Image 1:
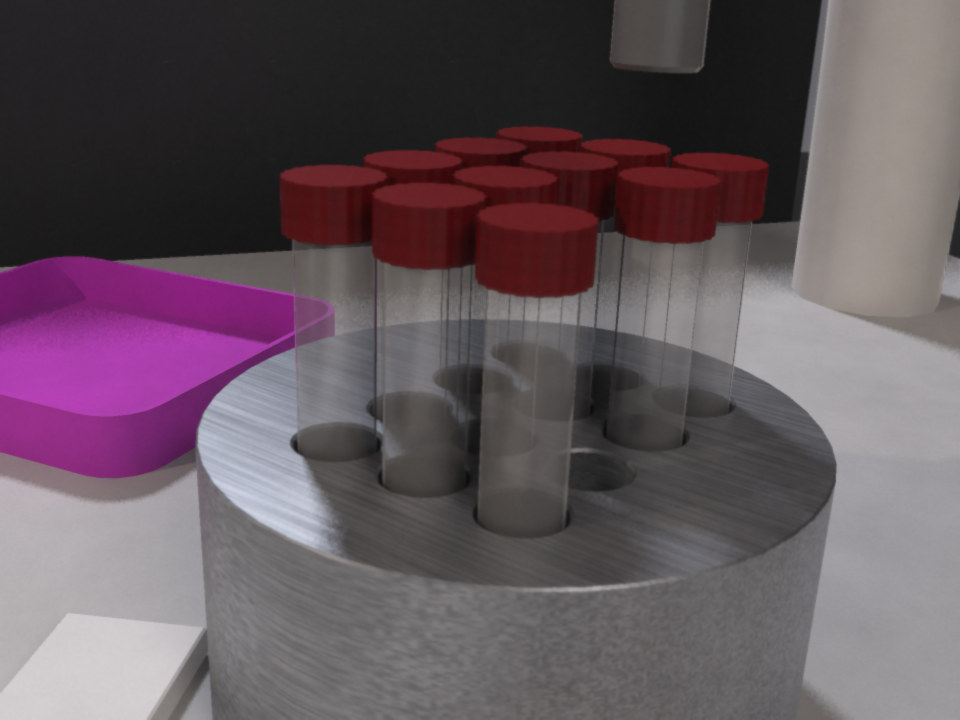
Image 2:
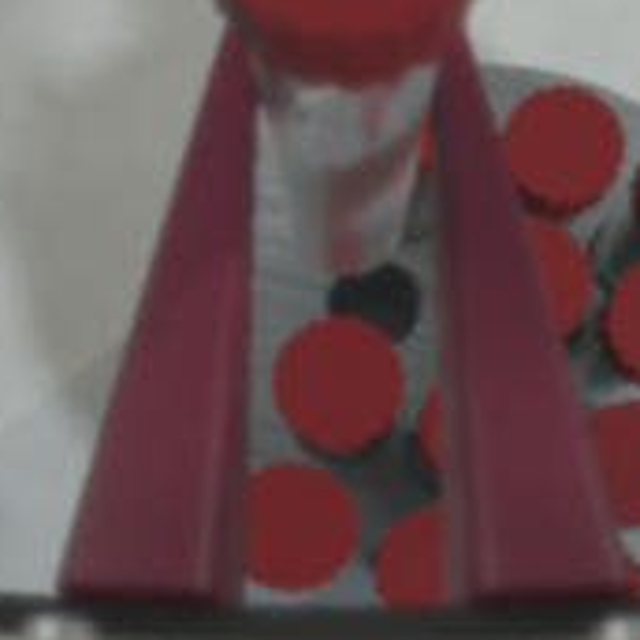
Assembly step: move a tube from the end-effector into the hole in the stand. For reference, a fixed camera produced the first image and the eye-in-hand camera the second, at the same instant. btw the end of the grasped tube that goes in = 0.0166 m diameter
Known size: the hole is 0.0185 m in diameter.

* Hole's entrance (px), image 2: (375, 304)
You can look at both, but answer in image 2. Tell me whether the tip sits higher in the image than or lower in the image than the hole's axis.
Lower
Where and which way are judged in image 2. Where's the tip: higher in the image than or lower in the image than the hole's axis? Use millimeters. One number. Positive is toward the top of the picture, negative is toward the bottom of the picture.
-2.8
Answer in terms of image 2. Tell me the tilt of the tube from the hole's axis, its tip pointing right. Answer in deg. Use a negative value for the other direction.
0
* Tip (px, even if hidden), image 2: (344, 219)
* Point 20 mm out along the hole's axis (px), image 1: (595, 378)
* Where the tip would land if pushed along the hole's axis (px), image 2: (344, 317)
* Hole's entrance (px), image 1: (588, 468)
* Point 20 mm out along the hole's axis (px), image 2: (377, 284)
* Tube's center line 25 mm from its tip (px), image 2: (344, 176)
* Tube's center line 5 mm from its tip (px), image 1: (658, 40)
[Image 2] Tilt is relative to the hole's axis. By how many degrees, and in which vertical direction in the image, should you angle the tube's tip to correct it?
2° down
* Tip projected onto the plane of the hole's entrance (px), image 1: (620, 468)
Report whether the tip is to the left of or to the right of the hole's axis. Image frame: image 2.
Left
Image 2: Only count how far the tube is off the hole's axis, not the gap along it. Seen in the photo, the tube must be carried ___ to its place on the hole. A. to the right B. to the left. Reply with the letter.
A
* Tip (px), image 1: (655, 69)
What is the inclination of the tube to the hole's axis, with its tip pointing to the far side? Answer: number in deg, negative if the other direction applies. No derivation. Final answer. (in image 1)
-2
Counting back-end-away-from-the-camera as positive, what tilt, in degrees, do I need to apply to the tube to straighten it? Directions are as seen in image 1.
-2 degrees
